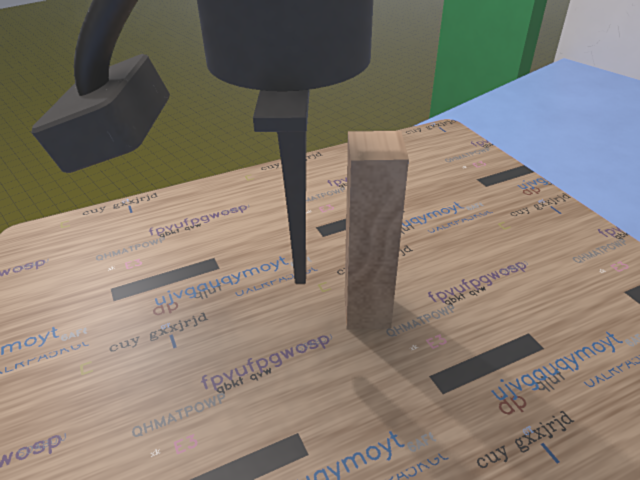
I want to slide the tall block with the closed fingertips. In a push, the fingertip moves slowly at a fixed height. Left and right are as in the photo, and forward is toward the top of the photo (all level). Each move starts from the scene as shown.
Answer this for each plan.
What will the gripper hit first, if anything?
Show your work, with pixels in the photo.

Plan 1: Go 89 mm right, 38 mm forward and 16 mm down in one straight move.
Path of the gripper's tip: (300, 279) to (440, 256)
Height above the table: 44 mm to 28 mm
After 24 mm, a finger hits the tall block at (349, 143).
Answer: The tall block

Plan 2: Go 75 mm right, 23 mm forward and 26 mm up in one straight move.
Path of the gripper's tip: (300, 279) to (429, 217)
Height above the table: 44 mm to 70 mm
After 25 mm, a finger hits the tall block at (350, 146).
Answer: The tall block
